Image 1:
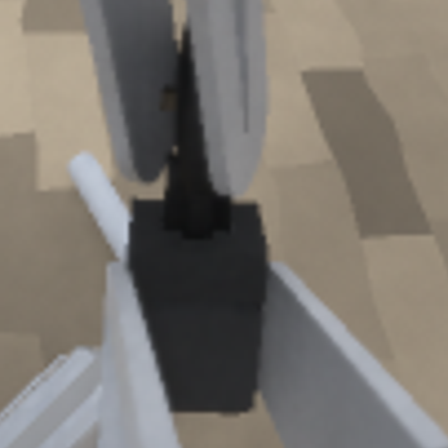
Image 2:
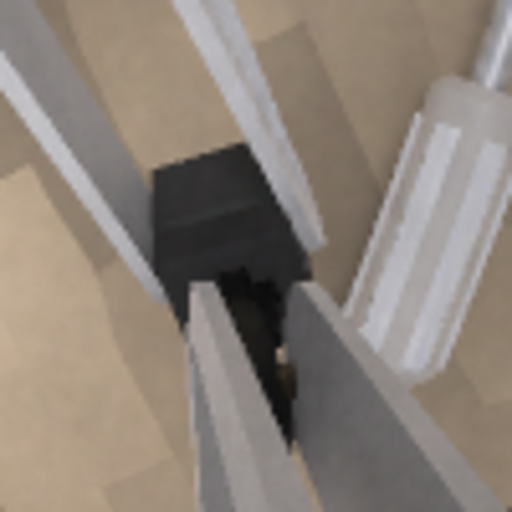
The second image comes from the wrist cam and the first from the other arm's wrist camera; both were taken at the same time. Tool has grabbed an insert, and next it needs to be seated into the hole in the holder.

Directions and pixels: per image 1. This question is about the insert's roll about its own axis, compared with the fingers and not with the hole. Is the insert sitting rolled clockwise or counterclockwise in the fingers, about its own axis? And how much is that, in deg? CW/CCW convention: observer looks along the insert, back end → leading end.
21 deg counterclockwise

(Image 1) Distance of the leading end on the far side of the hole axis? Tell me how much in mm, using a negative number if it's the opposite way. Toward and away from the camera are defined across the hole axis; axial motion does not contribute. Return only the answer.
0.0

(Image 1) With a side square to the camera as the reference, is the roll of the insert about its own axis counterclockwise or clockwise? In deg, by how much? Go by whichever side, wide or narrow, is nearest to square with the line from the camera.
Unclear from this view: somewhere between 20 deg clockwise and 12 deg counterclockwise. I'd look again from closer, or from another side.

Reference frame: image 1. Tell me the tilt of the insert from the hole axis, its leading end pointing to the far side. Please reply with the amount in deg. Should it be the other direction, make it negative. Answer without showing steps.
0

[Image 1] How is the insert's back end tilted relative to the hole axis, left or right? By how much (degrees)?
0 deg
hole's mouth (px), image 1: (196, 224)
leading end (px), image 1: (196, 221)
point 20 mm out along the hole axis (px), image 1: (203, 71)
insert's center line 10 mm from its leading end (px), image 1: (201, 146)
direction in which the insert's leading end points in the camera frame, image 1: [0.00, 0.93, 0.36]
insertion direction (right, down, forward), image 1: [0.01, 0.93, 0.36]
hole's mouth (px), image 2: (241, 300)
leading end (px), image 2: (242, 301)
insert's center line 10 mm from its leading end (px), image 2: (248, 355)
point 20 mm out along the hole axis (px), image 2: (256, 411)
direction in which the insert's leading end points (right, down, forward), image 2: [0.02, -0.57, 0.82]
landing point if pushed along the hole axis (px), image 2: (241, 299)
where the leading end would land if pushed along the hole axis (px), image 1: (196, 224)
